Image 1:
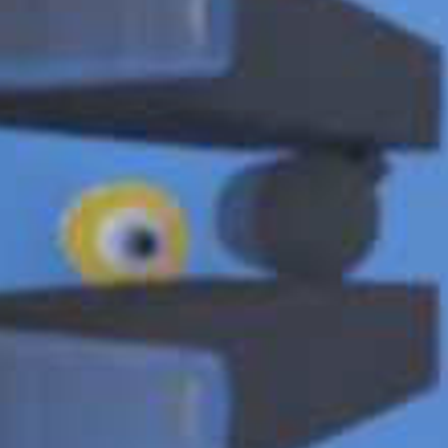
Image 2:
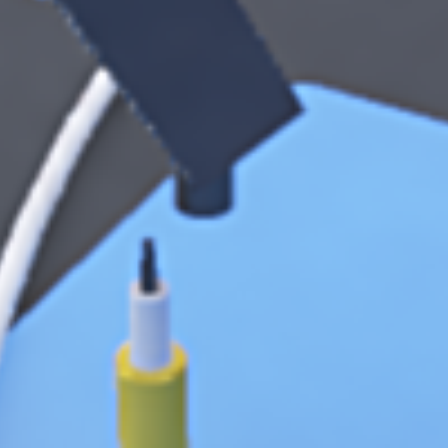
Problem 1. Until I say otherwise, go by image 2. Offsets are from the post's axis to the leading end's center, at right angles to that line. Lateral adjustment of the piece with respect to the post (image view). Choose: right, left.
Left

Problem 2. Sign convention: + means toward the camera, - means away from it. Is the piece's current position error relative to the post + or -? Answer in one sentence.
The error is -.
